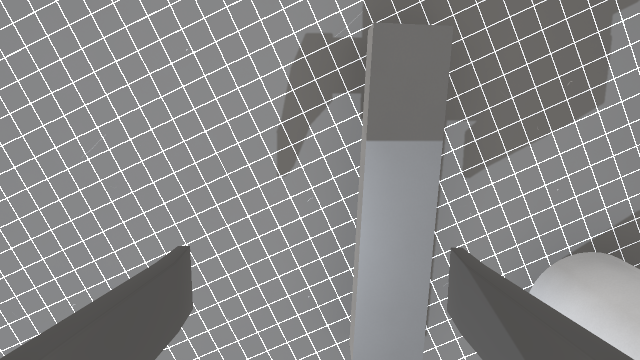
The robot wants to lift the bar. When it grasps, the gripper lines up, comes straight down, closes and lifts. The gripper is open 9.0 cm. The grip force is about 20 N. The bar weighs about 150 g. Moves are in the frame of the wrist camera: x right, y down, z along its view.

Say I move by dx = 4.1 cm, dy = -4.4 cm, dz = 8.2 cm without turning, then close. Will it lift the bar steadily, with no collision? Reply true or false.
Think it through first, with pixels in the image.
Open fingertips: [312, 162] and [482, 163]
Their height above the table: 0.9 cm
Way in: clear.
The fingers overlap it by 1.6 cm from their tips.
Width at the pads: 3.7 cm
Once gripped, the pads press on it head-on.
Weight: about 150 g
Center of mass: [395, 202], 2.1 cm horizontally from the middle of where it's gripped
The pads can hold that.
Answer: true

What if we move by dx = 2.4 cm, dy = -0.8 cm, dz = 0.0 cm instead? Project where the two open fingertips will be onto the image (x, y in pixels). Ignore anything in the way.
[260, 254] and [517, 255]

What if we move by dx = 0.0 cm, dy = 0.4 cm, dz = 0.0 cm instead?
[191, 288] and [448, 290]
